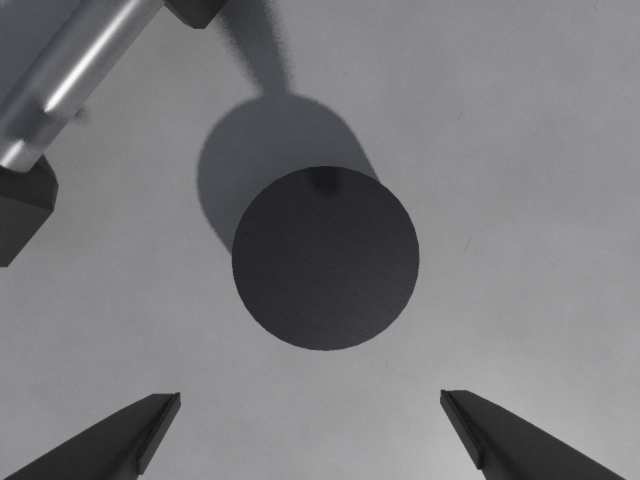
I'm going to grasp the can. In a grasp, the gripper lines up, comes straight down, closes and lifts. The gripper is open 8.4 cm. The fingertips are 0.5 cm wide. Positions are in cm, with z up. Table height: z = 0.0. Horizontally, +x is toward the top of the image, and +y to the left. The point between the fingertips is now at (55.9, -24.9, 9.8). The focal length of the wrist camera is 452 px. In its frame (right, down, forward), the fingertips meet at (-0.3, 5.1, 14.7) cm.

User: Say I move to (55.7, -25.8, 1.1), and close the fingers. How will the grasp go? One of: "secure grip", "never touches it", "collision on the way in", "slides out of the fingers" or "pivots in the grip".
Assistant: slides out of the fingers

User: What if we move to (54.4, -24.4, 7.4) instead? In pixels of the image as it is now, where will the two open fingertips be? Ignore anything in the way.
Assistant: (186, 405) and (407, 403)

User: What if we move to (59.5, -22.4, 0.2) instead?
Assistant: (181, 242) and (342, 241)

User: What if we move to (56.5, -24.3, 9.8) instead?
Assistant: (161, 382) and (422, 379)

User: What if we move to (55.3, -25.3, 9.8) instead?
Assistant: (193, 416) and (451, 413)
